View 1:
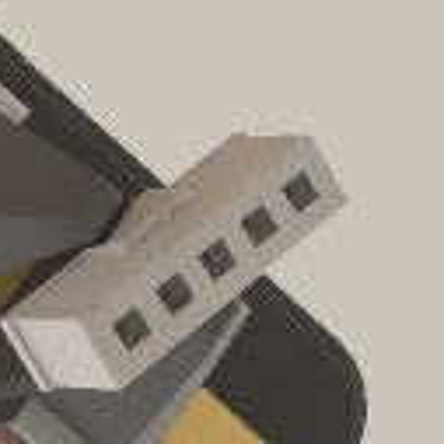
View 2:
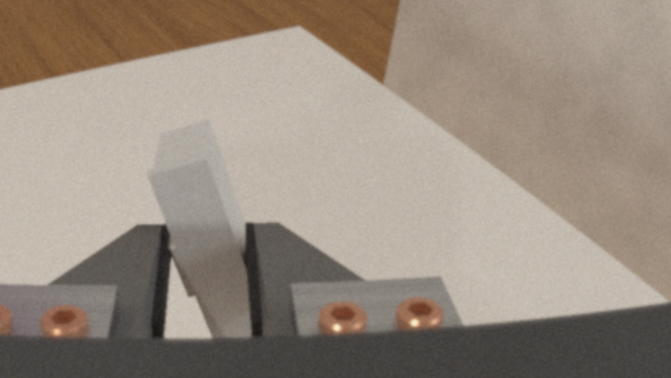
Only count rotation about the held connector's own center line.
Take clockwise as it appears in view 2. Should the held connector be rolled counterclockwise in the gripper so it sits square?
no

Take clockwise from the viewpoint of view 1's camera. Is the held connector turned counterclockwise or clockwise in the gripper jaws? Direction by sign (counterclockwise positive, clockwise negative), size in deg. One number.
-17
